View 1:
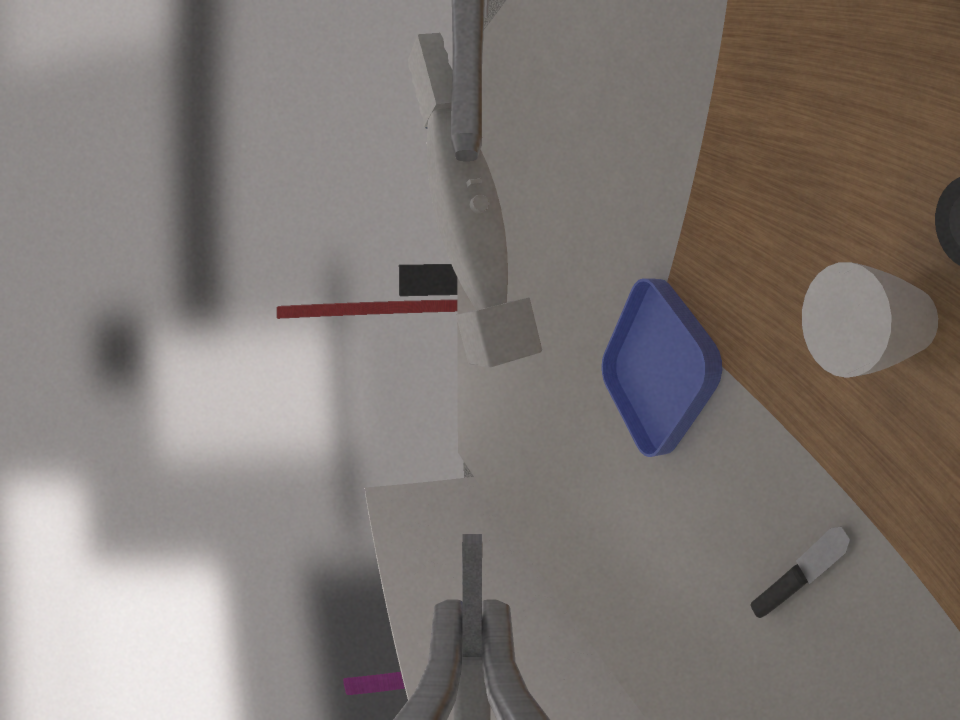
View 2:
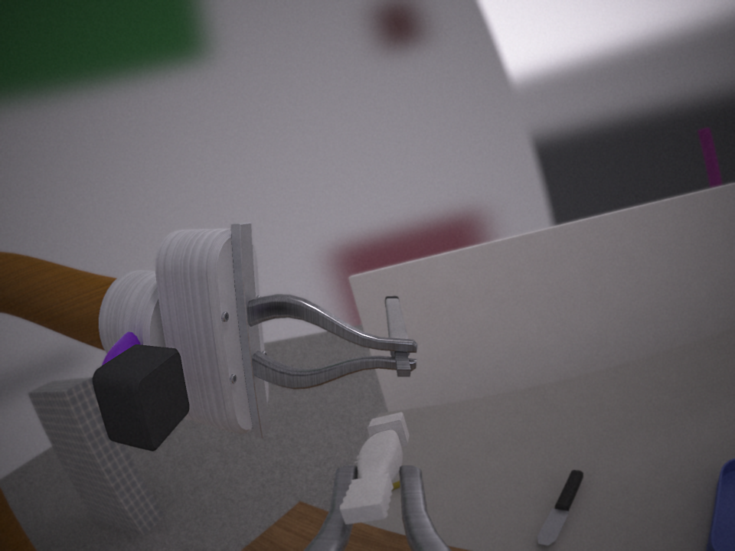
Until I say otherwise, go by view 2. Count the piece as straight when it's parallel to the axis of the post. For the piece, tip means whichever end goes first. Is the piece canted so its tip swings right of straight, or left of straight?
Right
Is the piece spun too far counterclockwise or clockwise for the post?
Counterclockwise
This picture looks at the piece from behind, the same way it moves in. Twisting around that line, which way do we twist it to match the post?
Clockwise.
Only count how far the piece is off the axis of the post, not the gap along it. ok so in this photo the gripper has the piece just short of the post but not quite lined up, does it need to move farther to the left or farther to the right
farther to the right
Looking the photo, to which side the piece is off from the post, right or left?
Left
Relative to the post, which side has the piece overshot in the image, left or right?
Left
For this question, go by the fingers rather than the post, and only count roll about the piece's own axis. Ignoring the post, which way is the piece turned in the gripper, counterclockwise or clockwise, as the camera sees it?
It's turned counterclockwise in the gripper.
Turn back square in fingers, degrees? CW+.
+16°
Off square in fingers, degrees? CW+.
-16°
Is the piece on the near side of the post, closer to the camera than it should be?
No
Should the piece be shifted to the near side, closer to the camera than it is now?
Yes
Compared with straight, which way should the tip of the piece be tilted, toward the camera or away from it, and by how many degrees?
Toward the camera, 16°
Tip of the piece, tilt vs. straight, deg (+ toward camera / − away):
-16°
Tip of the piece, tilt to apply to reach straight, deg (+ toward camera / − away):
16°
